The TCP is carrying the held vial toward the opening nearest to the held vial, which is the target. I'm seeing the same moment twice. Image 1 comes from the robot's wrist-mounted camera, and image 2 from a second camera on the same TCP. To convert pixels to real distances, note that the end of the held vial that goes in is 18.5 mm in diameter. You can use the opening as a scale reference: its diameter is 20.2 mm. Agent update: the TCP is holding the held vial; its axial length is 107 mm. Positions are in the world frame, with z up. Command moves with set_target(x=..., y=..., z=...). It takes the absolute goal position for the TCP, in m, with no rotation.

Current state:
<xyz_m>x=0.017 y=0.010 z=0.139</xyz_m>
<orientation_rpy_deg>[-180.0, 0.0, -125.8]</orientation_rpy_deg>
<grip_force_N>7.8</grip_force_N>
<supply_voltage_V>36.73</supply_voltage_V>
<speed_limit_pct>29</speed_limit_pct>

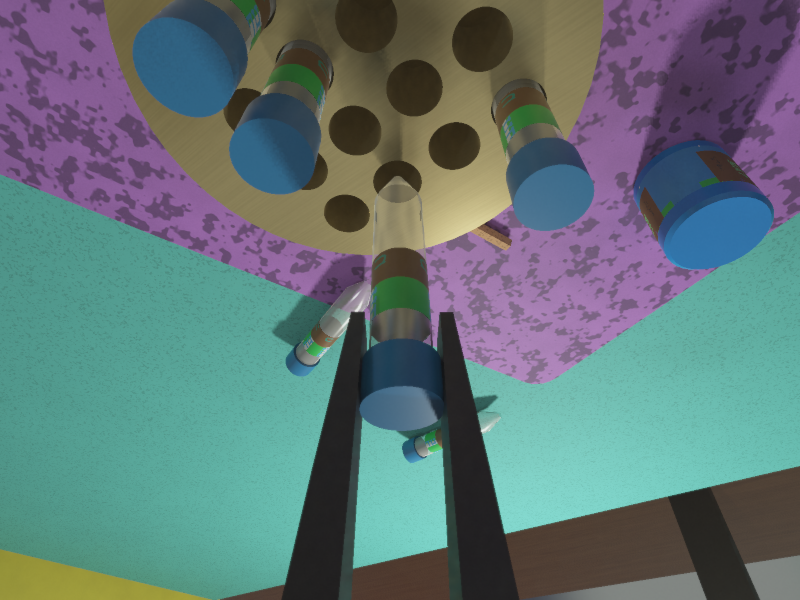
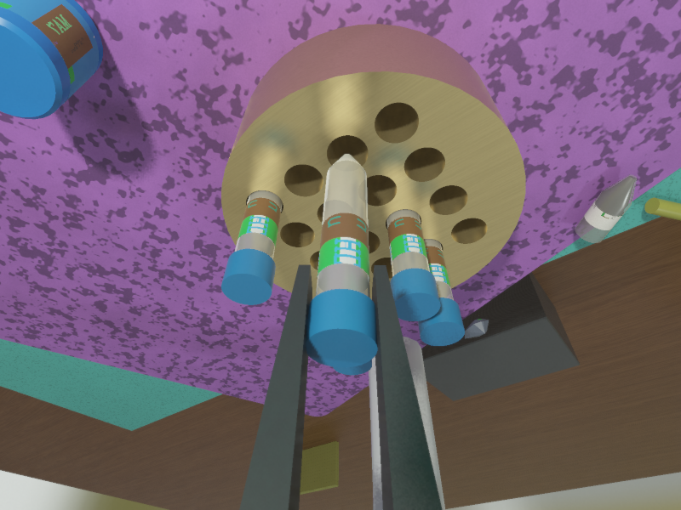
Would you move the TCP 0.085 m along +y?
set_target(x=0.017, y=0.095, z=0.139)
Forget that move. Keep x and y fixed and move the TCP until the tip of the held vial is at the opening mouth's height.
set_target(x=0.017, y=0.010, z=0.138)
